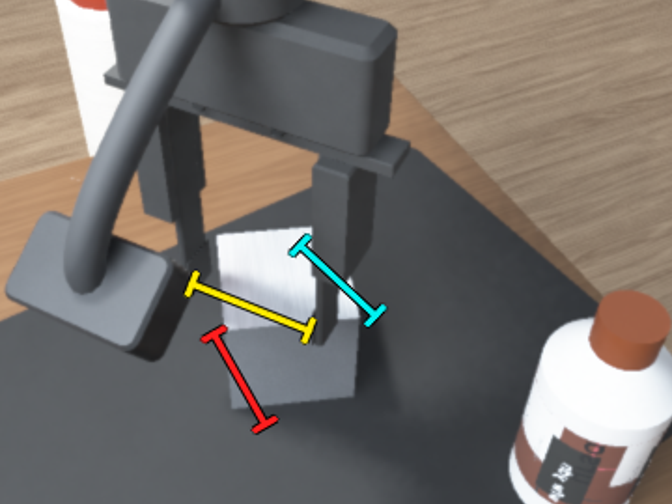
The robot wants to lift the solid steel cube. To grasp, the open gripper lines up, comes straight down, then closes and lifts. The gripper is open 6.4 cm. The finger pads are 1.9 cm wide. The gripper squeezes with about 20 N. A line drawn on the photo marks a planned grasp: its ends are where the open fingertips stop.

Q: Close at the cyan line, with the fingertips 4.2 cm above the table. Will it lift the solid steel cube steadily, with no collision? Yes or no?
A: No
